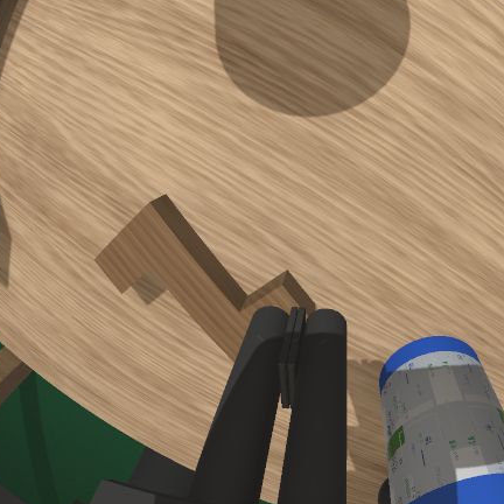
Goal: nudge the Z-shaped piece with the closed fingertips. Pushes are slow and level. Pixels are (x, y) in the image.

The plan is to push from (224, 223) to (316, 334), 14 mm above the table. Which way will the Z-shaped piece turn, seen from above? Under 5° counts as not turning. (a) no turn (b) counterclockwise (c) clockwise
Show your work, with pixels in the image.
In the image, it goes mostly down.
The center of mass is at (199, 282). Projected to the push's height, it's at (196, 286).
The push's line passes right of the center of mass.
Pushing down, right of the center of mass, turns it clockwise.
Answer: c
